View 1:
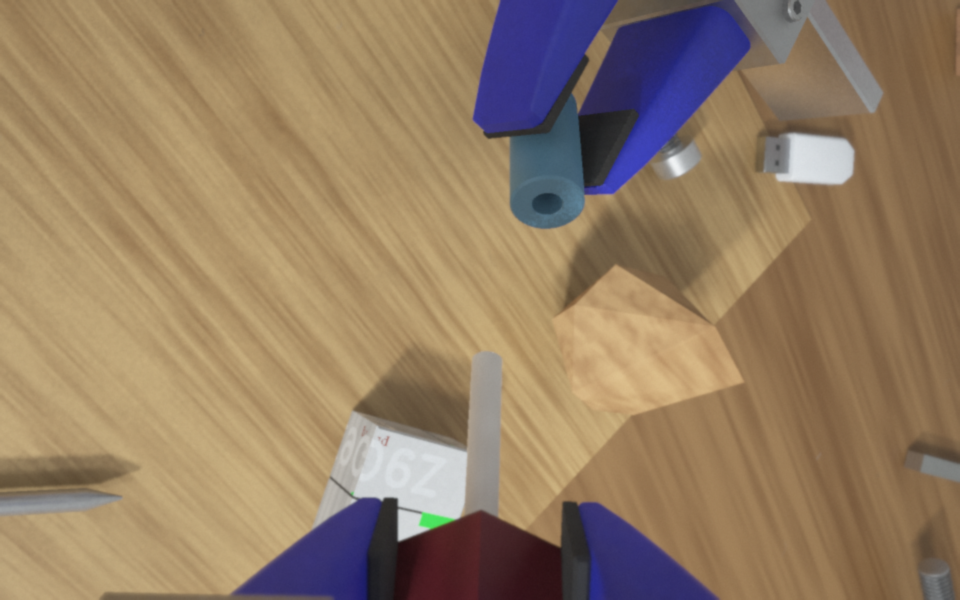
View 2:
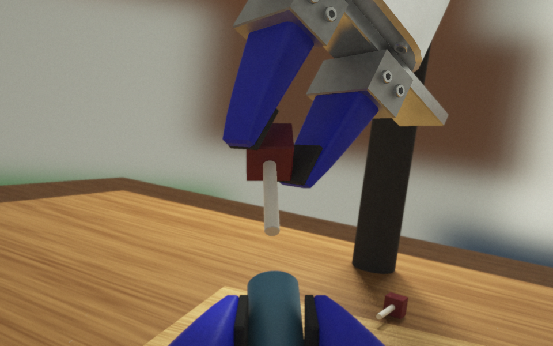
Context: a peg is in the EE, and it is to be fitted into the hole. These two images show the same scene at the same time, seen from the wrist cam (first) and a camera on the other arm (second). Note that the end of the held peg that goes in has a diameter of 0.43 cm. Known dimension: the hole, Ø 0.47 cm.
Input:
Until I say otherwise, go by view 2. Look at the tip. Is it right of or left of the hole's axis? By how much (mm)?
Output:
0.6 mm right
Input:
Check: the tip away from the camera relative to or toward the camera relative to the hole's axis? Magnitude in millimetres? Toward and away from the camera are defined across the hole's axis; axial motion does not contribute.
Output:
11.1 mm away
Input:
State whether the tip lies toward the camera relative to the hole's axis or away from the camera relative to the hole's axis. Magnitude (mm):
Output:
11.1 mm away
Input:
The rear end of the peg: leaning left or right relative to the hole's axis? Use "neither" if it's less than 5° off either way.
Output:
neither
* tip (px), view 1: (487, 358)
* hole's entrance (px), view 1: (547, 204)
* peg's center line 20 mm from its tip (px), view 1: (482, 488)
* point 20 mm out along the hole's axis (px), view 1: (551, 307)
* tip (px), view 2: (272, 231)
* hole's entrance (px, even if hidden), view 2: (272, 284)
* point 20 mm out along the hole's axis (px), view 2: (269, 217)
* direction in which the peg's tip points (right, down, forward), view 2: [0.04, 0.69, -0.72]
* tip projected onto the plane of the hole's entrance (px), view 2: (276, 309)
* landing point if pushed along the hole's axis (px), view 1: (489, 234)
